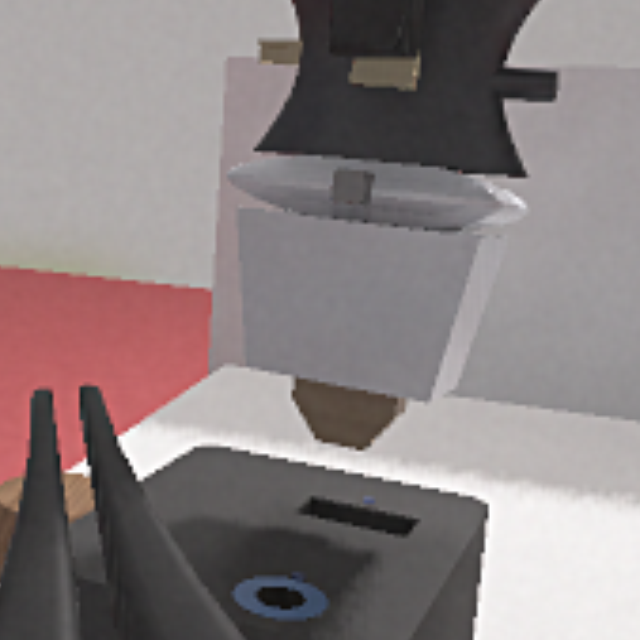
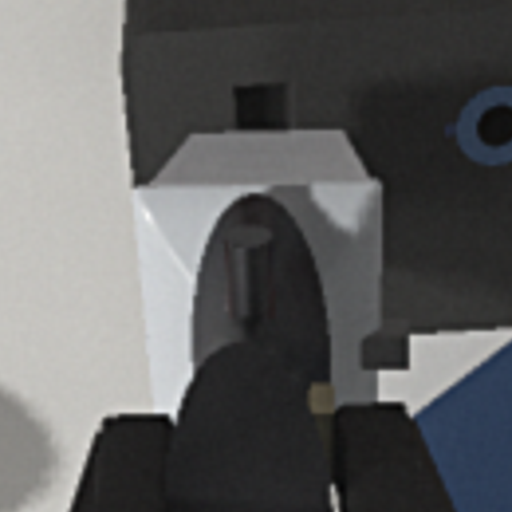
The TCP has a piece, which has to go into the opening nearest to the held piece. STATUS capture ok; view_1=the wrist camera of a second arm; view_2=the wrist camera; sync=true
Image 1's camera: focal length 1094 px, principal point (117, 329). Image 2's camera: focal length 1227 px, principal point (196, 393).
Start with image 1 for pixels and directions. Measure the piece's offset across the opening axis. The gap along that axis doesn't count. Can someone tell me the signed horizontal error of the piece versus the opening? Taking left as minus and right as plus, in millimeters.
-3.2 mm

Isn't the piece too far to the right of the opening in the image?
No

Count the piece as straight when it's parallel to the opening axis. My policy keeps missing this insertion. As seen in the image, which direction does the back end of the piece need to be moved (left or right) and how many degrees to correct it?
Left, 3 degrees

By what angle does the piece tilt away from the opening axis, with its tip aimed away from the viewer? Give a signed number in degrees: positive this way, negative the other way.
-5

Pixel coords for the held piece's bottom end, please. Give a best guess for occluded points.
(342, 444)

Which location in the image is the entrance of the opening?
(356, 515)

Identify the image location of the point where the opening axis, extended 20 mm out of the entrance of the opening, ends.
(367, 398)

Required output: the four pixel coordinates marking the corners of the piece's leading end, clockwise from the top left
(316, 440), (322, 437), (368, 447), (363, 451)

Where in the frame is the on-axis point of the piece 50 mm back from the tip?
(387, 135)

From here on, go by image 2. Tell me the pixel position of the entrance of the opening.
(265, 142)

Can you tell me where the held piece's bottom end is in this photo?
(272, 196)

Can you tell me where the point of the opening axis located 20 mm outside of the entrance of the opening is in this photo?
(275, 202)

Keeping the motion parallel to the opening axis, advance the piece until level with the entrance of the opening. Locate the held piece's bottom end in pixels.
(266, 162)

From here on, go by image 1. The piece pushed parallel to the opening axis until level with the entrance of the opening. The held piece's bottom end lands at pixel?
(336, 511)

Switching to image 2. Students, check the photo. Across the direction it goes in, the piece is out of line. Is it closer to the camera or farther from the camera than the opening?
Farther

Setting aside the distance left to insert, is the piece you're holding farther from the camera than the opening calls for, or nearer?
Farther

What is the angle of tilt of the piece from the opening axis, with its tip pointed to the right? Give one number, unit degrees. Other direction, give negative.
5

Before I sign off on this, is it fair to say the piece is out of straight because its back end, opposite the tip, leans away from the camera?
No

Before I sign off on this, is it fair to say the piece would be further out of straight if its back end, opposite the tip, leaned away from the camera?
No
